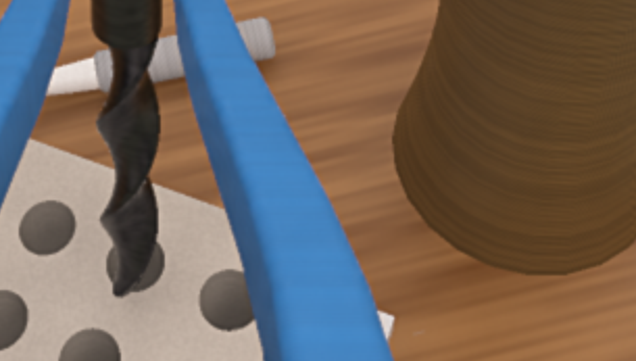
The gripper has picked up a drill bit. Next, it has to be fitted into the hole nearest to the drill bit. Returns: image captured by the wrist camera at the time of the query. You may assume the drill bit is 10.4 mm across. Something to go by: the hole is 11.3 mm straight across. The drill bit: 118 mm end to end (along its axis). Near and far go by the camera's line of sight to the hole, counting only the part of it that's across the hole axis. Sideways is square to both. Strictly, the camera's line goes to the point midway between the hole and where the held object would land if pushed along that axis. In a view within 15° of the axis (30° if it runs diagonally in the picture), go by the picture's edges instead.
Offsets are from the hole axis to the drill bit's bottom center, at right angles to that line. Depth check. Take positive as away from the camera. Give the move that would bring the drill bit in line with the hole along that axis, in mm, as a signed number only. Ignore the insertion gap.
+2.7
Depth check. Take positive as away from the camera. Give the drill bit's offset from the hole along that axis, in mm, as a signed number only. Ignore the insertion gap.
-2.7
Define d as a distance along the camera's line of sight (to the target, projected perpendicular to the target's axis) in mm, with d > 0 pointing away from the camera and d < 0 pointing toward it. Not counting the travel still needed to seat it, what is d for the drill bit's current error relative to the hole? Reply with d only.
-2.7
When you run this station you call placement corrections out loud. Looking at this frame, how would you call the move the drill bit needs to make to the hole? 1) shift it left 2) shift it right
2
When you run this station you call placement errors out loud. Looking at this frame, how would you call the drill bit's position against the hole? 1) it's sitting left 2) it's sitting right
1
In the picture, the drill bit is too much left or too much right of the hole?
Too much left
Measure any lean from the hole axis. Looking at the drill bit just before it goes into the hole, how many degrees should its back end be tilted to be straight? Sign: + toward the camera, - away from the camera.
+6°
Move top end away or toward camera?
toward
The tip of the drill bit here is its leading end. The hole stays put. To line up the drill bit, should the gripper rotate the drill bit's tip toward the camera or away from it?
Rotate the tip 6° away from the camera.
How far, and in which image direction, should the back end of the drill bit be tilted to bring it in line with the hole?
11° to the left
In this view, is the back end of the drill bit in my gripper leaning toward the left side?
No
